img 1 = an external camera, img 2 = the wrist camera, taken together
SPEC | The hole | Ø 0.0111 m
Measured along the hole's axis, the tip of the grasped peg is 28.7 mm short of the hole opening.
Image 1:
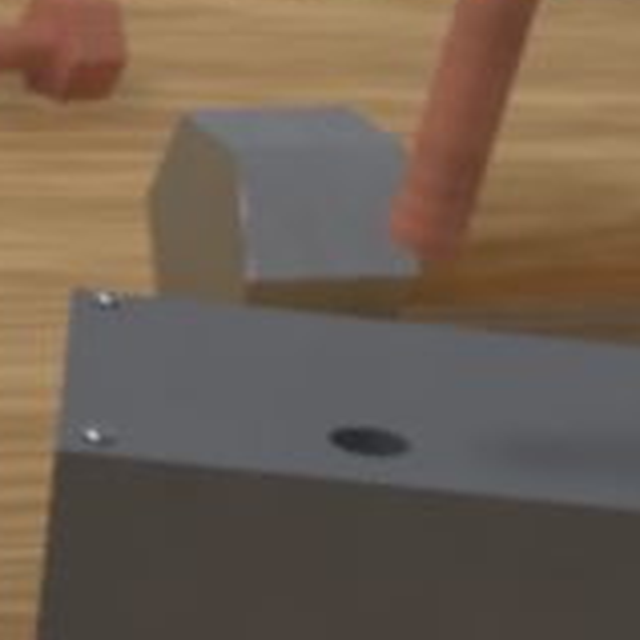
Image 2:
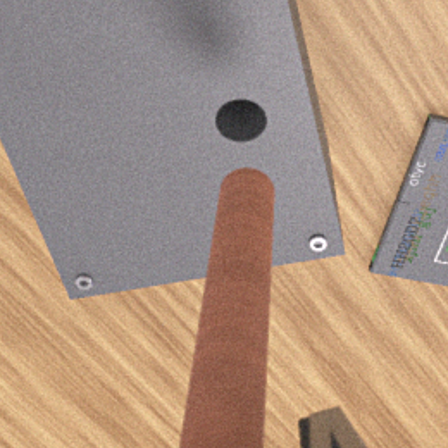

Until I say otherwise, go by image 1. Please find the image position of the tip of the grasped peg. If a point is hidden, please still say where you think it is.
[422, 246]

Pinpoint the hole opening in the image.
[369, 442]

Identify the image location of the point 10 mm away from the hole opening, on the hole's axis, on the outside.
[378, 372]

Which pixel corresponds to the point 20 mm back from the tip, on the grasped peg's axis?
[466, 104]

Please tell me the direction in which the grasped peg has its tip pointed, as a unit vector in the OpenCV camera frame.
[-0.26, 0.91, 0.32]

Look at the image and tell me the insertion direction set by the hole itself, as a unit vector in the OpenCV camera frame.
[-0.11, 0.93, 0.35]

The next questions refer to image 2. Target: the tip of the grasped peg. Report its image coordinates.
[247, 191]

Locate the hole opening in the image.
[241, 120]

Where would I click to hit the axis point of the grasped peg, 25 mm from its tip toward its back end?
[239, 272]

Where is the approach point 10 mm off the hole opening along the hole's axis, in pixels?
[241, 148]

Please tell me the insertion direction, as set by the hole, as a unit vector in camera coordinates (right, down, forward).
[0.03, -0.48, 0.88]

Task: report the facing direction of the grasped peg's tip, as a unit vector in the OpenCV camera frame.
[0.10, -0.35, 0.93]

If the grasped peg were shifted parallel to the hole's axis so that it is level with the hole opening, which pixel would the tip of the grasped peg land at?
[245, 106]

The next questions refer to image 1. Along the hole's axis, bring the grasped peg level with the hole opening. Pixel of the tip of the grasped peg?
[394, 449]

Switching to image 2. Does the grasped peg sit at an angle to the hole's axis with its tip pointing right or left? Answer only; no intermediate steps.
right

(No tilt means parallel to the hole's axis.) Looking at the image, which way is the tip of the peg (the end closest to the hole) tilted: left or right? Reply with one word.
right

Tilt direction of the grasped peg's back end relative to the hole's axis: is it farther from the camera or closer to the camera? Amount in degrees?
9° closer

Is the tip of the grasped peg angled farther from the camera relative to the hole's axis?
yes

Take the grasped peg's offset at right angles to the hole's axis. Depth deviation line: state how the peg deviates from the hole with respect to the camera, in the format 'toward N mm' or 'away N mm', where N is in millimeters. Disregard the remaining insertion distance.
toward 3.7 mm

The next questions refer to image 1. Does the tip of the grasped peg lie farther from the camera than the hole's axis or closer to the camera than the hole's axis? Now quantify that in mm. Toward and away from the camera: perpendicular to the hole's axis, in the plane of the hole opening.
1.5 mm closer

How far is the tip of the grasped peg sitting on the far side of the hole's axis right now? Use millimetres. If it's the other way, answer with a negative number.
-1.5

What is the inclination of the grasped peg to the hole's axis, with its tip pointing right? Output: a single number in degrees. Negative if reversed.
-9
